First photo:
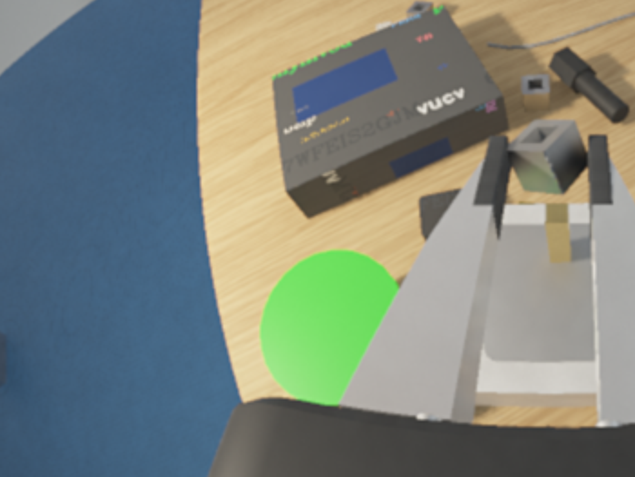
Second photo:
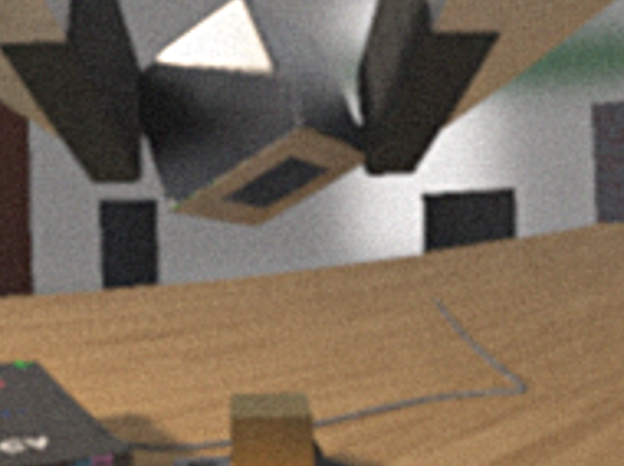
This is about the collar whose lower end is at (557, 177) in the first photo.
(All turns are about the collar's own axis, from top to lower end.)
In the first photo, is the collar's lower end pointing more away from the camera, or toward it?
away

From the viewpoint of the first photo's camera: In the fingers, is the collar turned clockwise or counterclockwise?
clockwise

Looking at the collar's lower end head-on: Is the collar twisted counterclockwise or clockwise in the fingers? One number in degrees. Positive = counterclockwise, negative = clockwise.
34
